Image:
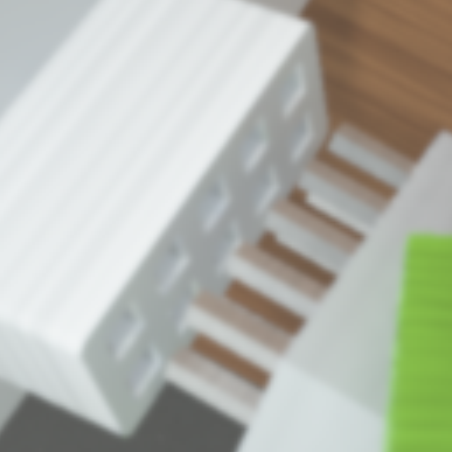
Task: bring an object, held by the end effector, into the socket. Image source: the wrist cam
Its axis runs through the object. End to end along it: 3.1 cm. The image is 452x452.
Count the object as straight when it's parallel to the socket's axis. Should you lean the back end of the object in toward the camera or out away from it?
toward

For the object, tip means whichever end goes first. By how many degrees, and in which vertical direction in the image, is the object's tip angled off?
7.6° up
